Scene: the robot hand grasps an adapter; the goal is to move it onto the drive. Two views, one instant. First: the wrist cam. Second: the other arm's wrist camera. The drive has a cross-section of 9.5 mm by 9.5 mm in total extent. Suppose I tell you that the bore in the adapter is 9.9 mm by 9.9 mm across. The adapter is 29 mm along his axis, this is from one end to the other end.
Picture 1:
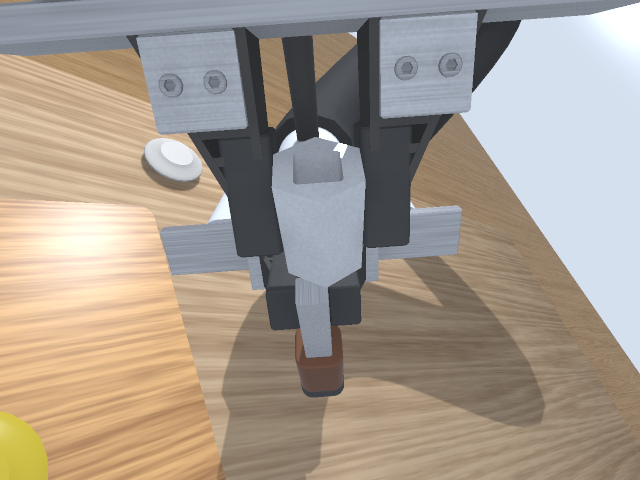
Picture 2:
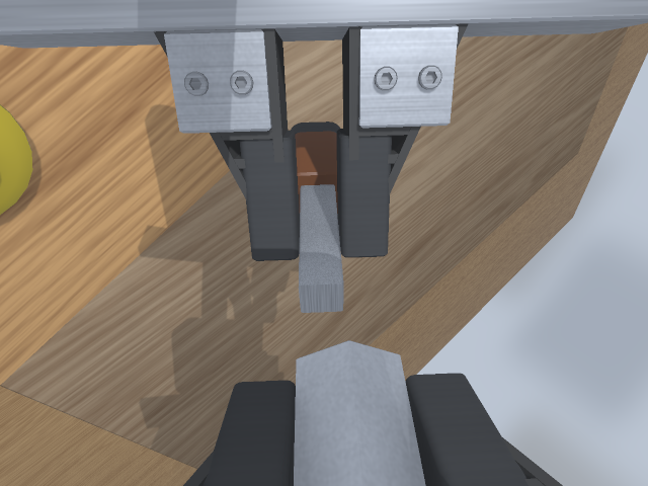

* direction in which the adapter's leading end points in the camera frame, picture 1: [0.05, 0.65, 0.75]
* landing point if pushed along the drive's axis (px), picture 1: [326, 290]
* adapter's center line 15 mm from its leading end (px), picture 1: [320, 213]
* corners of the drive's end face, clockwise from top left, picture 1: [295, 278], [326, 276], [329, 303], [295, 305]
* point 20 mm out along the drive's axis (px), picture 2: [324, 388]
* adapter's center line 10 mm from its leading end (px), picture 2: [352, 426]
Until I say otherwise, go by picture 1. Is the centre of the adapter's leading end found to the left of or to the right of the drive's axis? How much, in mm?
right, 4.3 mm
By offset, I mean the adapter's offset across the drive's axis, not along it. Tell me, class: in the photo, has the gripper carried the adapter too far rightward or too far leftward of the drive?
It has carried it too far rightward.
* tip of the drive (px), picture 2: [321, 298]
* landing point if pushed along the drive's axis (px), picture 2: [341, 298]
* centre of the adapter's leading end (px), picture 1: [323, 254]
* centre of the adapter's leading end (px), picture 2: [347, 370]
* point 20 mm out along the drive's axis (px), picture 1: [306, 246]
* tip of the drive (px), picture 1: [311, 290]
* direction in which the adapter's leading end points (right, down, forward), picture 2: [-0.04, -0.68, 0.73]
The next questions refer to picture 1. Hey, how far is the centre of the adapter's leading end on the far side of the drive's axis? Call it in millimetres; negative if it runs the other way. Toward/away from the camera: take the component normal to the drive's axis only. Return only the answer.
-0.4
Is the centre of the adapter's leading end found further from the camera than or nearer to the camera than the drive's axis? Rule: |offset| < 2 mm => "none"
none
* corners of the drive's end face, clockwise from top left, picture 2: [298, 285], [344, 283], [343, 311], [300, 312]
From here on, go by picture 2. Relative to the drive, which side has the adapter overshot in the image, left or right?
Right
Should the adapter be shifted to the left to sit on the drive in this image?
Yes
